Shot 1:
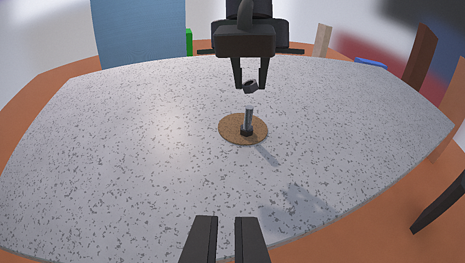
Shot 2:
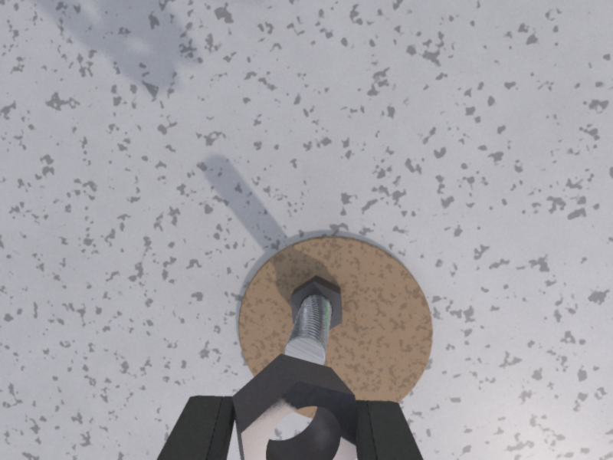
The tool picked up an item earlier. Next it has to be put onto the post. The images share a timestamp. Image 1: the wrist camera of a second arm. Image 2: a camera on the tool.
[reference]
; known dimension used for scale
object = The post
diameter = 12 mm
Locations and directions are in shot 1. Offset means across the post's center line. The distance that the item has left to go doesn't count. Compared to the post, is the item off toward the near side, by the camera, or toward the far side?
Toward the near side, 5.2 mm.
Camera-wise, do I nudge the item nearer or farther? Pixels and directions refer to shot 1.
farther
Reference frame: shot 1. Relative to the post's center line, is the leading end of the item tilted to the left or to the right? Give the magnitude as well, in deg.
Right, 27 degrees
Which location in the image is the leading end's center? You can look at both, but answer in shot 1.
(251,89)
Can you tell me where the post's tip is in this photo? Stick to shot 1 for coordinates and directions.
(249,106)
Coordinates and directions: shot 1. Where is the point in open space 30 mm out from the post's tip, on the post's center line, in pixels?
(251,88)
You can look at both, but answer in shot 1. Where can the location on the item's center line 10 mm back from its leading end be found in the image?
(248,83)
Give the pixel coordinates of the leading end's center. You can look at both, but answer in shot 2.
(286,407)
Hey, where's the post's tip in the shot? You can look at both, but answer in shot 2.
(304,356)
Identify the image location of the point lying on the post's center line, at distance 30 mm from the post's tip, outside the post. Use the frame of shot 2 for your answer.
(284,432)
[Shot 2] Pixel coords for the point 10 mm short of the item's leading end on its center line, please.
(304,443)
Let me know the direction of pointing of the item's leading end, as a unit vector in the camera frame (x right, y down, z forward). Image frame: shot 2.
[-0.34, -0.10, 0.93]
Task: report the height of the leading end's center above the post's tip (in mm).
30.0 mm
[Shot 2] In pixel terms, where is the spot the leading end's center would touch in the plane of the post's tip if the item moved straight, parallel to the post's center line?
(305,338)
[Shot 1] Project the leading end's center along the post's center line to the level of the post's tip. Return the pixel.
(249,108)
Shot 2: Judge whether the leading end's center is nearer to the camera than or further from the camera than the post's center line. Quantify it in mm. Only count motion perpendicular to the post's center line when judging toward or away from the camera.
Nearer, 5.1 mm
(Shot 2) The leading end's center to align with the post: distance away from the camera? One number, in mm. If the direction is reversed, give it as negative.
5.1
